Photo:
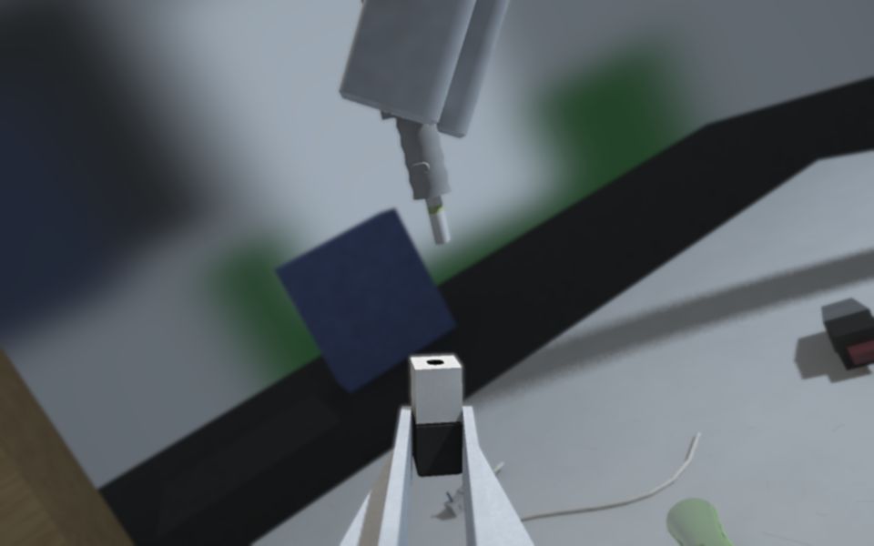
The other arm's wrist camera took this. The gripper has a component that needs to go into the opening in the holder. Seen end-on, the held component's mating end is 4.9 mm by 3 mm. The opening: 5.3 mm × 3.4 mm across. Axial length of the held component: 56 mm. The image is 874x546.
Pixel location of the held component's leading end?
[443, 242]
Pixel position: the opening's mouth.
[435, 362]
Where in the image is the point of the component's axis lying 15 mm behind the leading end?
[428, 176]
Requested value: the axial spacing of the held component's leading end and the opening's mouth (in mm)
26
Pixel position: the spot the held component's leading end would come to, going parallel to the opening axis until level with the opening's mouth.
[444, 358]
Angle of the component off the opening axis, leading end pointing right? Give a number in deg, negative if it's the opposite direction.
11.6
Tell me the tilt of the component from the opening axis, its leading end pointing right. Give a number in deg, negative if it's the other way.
11.6
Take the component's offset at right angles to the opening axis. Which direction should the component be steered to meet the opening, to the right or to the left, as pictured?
It should be steered to the left.
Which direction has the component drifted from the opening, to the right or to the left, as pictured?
It has drifted to the right.
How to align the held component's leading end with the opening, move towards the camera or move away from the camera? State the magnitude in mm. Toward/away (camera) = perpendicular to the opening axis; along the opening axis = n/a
4 mm towards
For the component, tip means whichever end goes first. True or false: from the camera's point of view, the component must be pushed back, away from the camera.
False
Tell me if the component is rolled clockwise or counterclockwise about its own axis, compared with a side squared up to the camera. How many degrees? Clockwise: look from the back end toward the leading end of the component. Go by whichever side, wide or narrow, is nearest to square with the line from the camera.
17.9° clockwise
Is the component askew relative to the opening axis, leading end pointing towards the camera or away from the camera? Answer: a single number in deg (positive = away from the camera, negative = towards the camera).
9.0
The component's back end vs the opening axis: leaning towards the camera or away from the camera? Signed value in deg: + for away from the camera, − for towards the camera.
-9.0
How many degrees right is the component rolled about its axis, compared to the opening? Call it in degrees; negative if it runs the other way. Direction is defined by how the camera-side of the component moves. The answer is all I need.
-24.3
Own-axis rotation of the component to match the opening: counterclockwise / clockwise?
Counterclockwise
